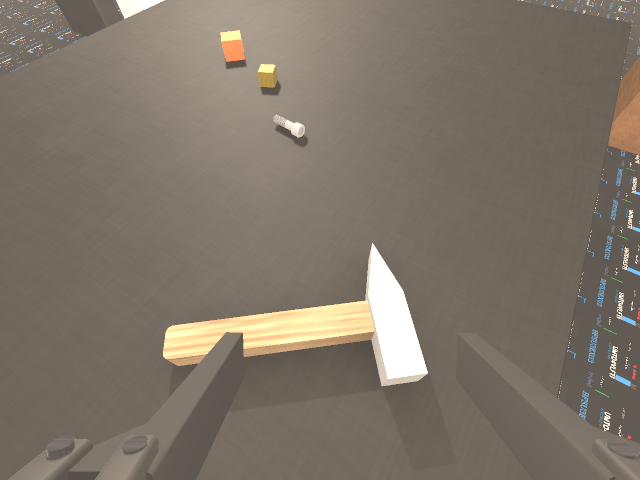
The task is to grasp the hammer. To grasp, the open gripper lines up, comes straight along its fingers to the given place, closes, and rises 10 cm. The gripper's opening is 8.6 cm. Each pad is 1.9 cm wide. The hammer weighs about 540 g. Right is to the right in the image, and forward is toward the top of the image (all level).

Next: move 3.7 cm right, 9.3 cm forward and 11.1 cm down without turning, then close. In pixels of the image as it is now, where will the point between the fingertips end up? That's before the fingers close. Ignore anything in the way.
[379, 275]

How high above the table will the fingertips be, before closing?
1.0 cm

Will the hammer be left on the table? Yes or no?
No

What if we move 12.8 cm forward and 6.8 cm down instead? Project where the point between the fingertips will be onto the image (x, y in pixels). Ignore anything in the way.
[336, 212]

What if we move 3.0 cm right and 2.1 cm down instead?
[413, 367]
